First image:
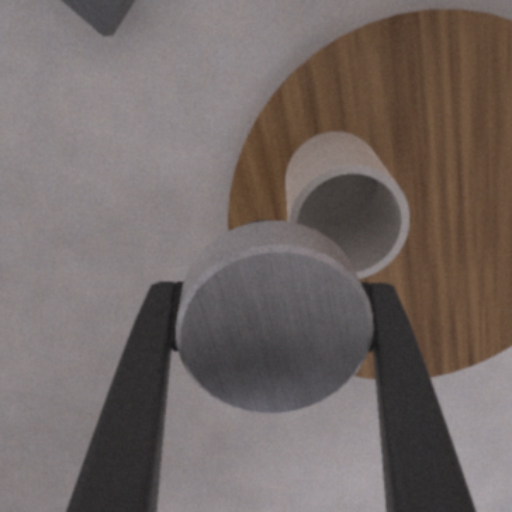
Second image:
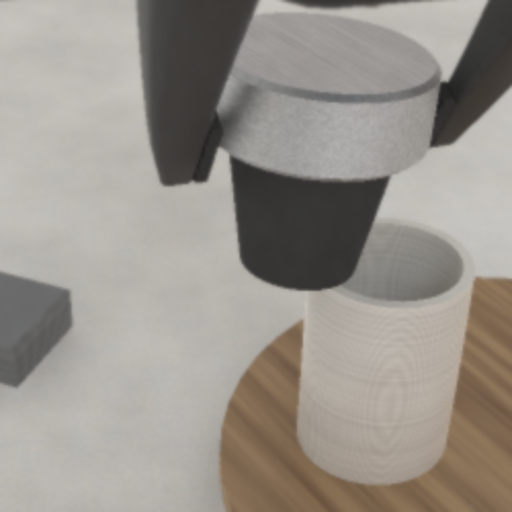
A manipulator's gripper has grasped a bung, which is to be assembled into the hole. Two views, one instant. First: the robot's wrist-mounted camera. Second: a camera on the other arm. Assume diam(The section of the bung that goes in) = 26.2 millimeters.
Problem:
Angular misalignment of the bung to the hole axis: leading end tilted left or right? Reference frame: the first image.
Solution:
left
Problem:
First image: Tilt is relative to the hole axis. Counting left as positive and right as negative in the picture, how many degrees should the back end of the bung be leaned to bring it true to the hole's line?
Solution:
4°
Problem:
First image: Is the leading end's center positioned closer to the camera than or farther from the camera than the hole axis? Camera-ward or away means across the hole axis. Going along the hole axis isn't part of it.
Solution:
farther
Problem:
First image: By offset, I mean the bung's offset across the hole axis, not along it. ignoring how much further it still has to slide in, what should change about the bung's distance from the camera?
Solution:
make it closer
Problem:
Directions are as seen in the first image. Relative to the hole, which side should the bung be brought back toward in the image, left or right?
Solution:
Right
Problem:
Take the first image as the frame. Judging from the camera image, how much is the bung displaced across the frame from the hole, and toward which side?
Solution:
22 mm toward the left
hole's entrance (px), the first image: (348, 226)
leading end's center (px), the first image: (264, 258)
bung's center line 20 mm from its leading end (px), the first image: (269, 295)
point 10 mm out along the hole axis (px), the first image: (354, 240)
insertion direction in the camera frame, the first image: [0.00, -0.50, 0.87]
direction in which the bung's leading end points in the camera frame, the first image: [-0.07, -0.50, 0.86]
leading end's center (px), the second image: (297, 259)
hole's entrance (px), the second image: (392, 260)
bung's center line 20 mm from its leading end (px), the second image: (311, 151)
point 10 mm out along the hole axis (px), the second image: (397, 212)
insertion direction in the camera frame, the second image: [0.00, 0.86, 0.51]
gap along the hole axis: 8 mm
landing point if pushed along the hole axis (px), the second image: (295, 297)
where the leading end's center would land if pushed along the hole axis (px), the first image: (264, 246)
